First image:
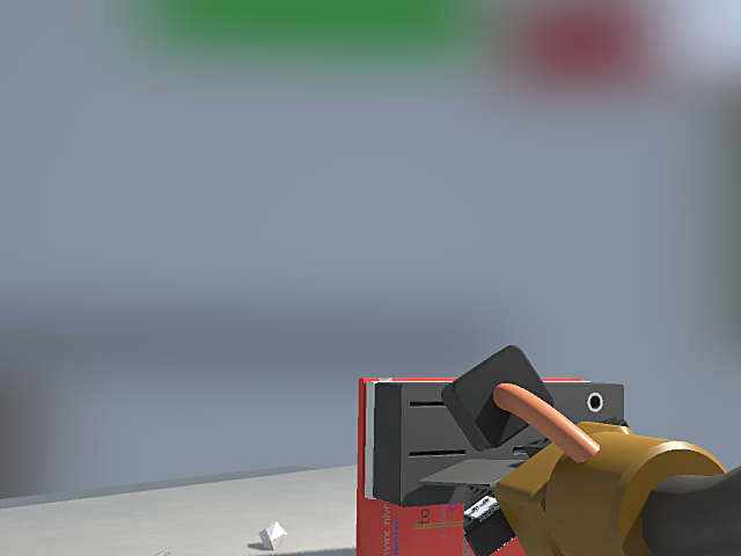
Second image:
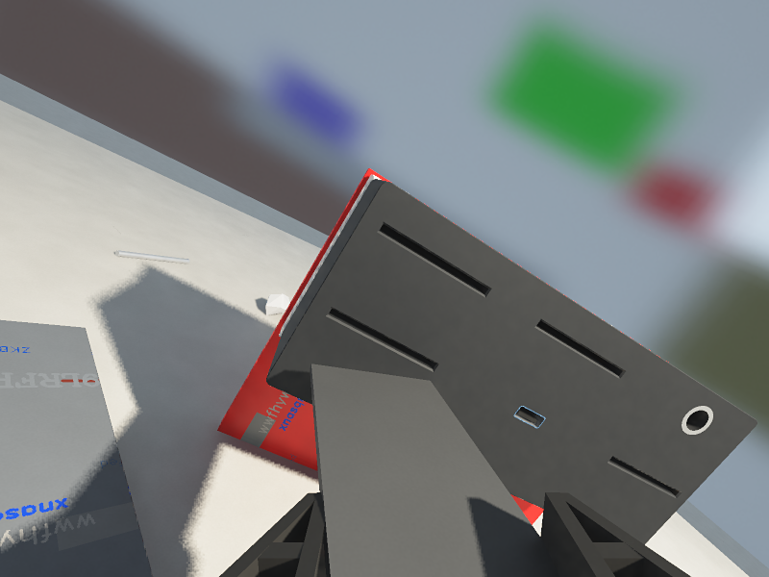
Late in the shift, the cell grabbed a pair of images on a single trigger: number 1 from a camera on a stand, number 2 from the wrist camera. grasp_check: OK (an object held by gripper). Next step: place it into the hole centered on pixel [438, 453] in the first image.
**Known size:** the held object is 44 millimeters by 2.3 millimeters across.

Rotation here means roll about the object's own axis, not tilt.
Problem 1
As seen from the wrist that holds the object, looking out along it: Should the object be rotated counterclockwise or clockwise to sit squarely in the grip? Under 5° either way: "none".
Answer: Counterclockwise
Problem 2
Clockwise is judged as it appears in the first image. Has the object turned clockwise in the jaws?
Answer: Yes
